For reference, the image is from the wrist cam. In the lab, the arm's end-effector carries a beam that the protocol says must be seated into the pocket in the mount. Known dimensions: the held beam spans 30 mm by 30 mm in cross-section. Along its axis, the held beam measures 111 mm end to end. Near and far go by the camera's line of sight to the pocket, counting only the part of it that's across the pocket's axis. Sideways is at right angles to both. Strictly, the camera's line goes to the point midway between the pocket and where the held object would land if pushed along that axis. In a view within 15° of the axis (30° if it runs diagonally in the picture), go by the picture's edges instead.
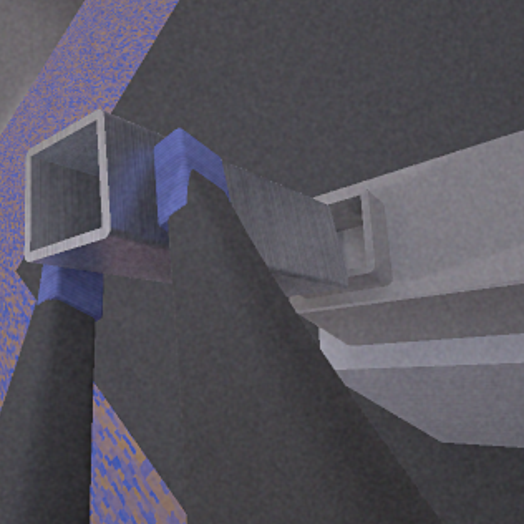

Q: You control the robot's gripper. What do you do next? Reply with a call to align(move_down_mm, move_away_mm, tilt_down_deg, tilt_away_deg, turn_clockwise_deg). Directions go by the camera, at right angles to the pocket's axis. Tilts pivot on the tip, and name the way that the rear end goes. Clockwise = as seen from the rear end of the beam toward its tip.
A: align(-10.3, 11.7, -9, 19, 1)

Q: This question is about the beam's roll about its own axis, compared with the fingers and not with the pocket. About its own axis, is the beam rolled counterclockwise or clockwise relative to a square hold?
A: clockwise
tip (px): x=297, y=251
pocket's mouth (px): x=325, y=238
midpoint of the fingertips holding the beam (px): x=127, y=199
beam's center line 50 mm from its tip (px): x=217, y=229
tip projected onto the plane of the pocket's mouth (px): x=328, y=273
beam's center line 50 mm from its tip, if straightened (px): x=201, y=184
